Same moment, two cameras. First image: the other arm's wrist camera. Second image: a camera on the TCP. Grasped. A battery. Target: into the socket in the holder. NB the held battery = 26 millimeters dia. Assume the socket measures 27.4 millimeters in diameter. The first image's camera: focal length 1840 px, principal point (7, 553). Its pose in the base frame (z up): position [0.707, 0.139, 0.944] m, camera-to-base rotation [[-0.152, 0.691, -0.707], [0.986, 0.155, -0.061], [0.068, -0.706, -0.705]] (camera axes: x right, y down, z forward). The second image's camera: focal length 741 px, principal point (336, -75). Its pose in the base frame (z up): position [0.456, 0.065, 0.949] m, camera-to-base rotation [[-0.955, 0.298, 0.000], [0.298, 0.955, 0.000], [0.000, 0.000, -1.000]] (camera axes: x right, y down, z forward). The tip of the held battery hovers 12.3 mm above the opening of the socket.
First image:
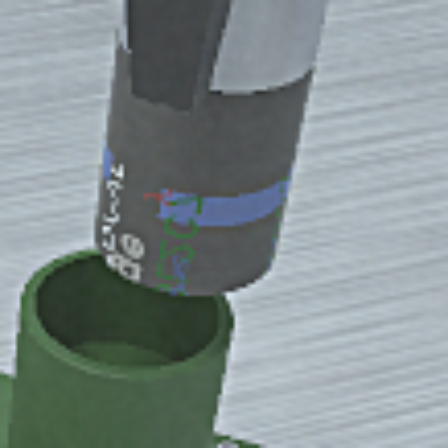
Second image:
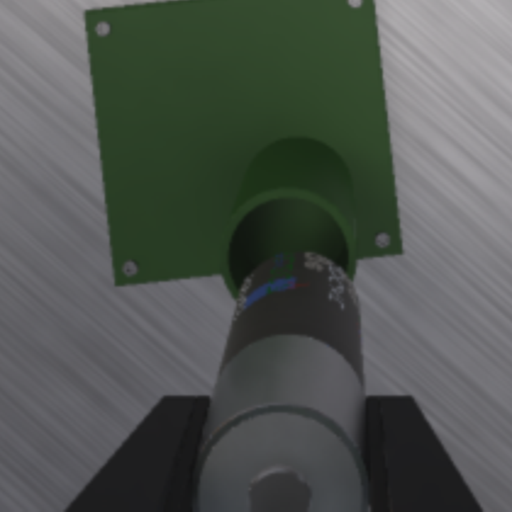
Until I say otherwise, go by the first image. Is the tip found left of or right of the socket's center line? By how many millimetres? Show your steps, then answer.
Tip at (184, 242), socket at (127, 308)
Gap along the axis ≈ 12.3 mm
Pushed straight in, it lands at (173, 311)
Its miss has a component of 45.4 px right
Scale that way ≈ 6.84 px/mm
Offset = 45.4 / 6.84 = 6.6 mm
Answer: right, 6.6 mm
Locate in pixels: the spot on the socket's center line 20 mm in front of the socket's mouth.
(143, 193)
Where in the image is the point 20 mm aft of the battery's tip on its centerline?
(204, 119)
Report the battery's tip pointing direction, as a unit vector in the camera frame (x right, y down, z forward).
[-0.07, 0.71, 0.70]
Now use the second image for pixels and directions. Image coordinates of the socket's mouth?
(288, 257)
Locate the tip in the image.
(298, 312)
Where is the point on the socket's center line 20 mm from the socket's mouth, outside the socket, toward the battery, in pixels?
(281, 302)
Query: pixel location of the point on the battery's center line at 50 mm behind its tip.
(280, 495)
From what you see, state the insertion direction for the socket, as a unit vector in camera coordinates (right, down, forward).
[0.00, 0.00, 1.00]
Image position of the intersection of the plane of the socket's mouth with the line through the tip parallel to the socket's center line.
(301, 283)
